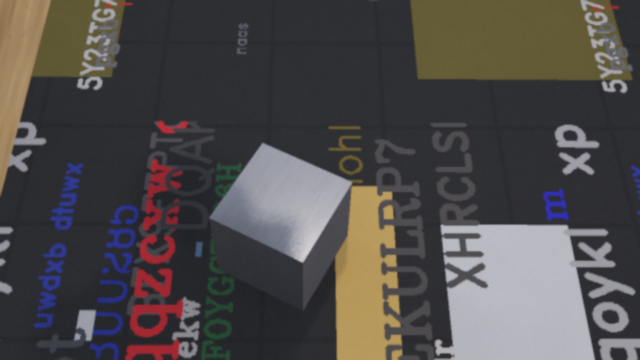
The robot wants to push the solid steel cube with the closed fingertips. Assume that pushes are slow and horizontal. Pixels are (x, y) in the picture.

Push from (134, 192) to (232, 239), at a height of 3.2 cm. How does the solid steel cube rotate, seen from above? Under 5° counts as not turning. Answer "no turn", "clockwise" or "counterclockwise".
counterclockwise
